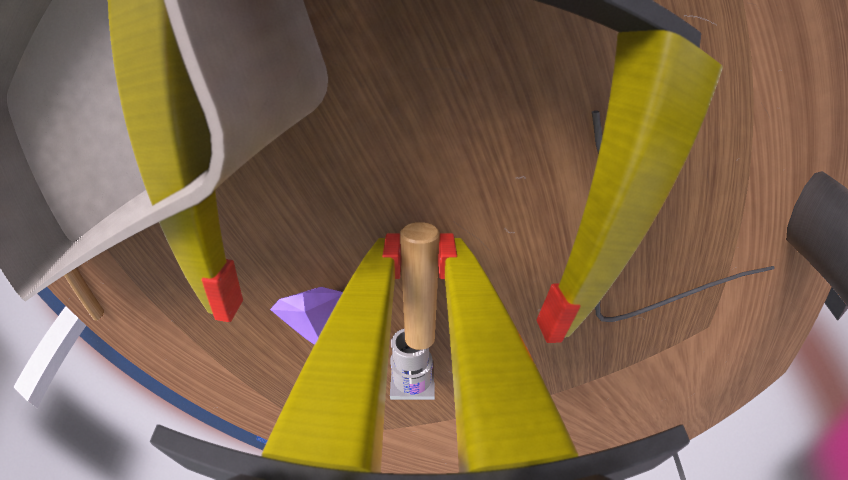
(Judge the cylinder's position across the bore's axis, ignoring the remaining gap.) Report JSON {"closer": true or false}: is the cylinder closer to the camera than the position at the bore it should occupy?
{"closer": true}
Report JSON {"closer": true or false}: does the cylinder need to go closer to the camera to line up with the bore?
{"closer": false}
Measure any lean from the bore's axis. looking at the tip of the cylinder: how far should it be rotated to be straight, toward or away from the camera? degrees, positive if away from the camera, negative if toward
+2°
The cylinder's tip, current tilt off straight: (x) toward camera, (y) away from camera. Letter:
x
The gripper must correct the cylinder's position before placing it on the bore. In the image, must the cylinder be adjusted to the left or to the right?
To the left
